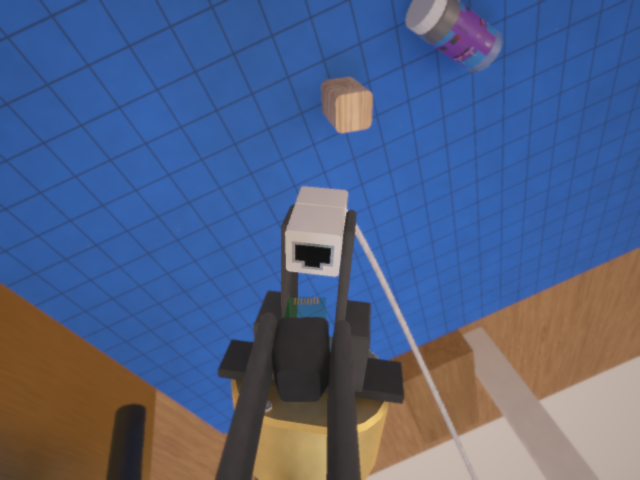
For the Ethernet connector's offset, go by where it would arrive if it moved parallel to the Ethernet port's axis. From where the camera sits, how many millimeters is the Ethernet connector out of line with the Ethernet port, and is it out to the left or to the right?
1.9 mm, to the right
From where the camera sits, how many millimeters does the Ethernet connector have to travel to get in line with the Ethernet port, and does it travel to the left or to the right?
1.9 mm, to the left
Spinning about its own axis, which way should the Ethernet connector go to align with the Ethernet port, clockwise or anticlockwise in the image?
It should go clockwise.
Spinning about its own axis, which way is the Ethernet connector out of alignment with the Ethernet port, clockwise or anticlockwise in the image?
It's out anticlockwise.
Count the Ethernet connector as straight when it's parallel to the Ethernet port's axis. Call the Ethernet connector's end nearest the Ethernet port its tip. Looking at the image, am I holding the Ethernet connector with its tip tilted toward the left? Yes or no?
Yes
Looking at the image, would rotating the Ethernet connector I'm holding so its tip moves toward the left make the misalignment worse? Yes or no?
Yes
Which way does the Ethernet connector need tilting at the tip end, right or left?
Right
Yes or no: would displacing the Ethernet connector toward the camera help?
Yes
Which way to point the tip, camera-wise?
Toward the camera.
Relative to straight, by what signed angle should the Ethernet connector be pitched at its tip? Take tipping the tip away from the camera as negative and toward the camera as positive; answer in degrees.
+13°
